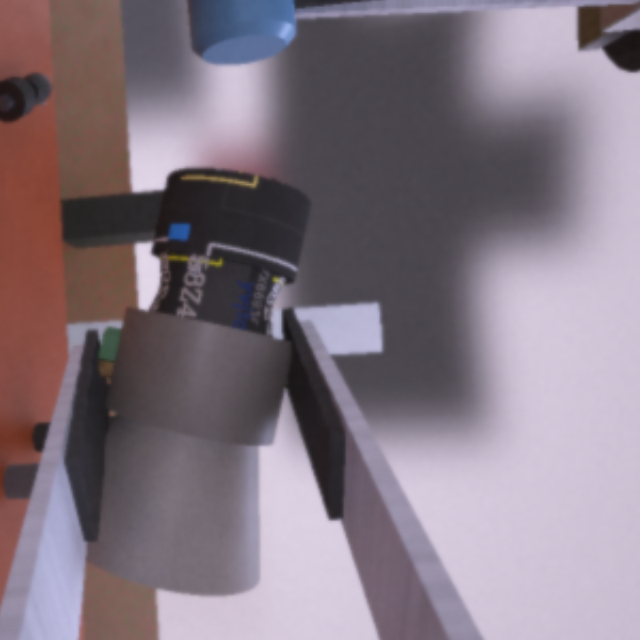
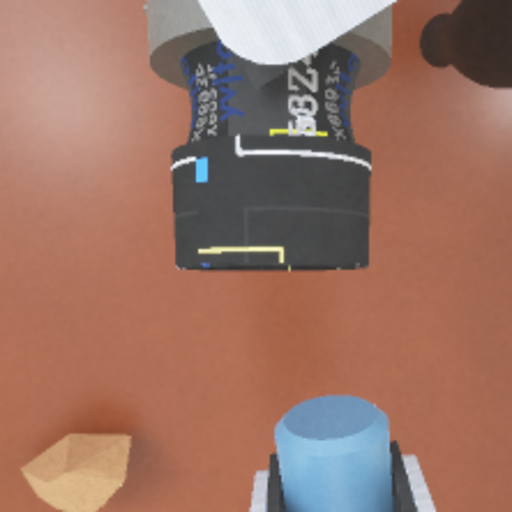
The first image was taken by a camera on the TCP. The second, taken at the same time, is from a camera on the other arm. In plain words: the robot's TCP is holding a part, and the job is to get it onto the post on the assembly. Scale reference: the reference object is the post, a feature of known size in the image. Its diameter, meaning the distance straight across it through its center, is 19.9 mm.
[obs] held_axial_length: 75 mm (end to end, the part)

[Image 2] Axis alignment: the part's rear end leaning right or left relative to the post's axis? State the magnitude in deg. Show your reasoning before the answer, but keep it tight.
Leading end at (272, 268)
20 mm back along its center line: (271, 130)
If it were straight, that would be at (253, 129)
The difference has a component of 16.5 px right
At about 6.84 px/mm, that's 16.5 / 6.84 = 2.4 mm
Its rear end leans asin(2.4 / 20) = 7° that way, so its leading end points left
=> Right, 7°

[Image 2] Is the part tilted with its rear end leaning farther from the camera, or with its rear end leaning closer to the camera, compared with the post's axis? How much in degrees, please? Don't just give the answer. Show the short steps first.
If it were straight, the part would be seen about 75° from end-on
It's seen about 92° from end-on
Its rear end leans 92 - 75 = 17° farther from the camera, so its leading end points closer to the camera
=> Farther, 17°

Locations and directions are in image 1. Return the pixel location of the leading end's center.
(238, 190)

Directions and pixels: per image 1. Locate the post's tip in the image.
(243, 51)

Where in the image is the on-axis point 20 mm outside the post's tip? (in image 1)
(253, 155)

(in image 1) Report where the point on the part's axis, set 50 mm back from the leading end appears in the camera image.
(187, 427)

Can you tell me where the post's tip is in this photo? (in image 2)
(330, 416)

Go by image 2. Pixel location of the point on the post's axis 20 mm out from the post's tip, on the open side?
(318, 304)

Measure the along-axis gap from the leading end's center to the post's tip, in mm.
25.7 mm

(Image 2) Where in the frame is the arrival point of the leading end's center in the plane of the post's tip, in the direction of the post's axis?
(292, 412)

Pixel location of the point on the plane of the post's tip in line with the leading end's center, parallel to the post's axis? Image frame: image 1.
(226, 64)

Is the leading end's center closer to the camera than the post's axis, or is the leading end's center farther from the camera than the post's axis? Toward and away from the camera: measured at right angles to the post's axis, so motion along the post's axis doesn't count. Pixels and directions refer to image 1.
Farther
